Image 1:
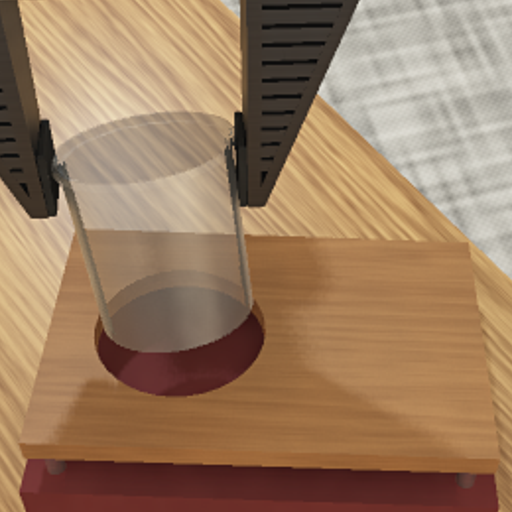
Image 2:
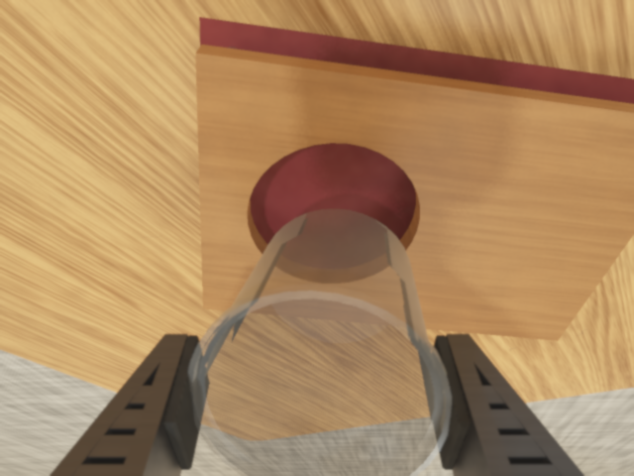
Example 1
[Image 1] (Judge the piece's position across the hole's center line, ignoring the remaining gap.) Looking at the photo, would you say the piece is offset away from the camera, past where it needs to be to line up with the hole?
No
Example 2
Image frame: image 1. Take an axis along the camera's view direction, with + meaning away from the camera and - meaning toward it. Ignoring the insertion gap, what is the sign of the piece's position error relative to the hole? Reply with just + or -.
-
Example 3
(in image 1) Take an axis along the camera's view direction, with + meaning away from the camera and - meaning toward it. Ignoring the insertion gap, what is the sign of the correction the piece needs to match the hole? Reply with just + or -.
+
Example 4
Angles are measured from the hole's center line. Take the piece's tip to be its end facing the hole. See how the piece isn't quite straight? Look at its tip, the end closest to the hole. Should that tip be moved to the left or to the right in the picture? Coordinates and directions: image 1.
Left
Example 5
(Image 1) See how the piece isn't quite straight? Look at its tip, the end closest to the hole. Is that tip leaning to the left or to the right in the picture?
Right
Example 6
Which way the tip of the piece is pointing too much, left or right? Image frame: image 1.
It points too much to the right.
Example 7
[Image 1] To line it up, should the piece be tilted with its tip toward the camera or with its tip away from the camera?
Tilt it 16° with its tip away from the camera.
